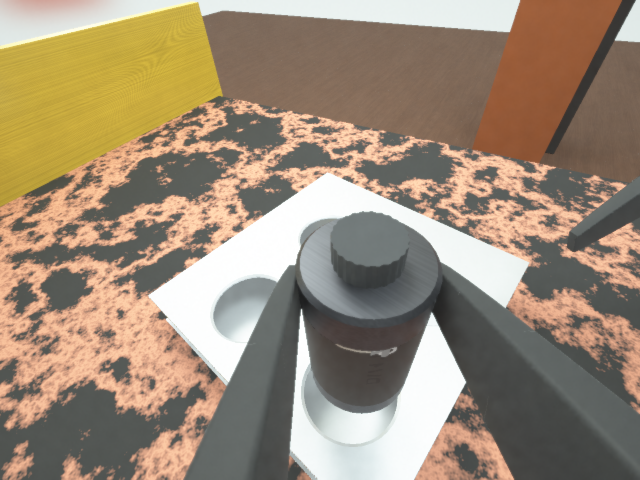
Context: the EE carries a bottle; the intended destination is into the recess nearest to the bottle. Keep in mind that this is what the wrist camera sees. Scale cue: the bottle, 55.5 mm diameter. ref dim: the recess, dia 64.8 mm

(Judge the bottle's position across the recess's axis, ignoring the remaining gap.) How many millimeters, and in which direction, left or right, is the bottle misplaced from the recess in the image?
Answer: 3.9 mm, right
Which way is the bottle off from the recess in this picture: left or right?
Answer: right
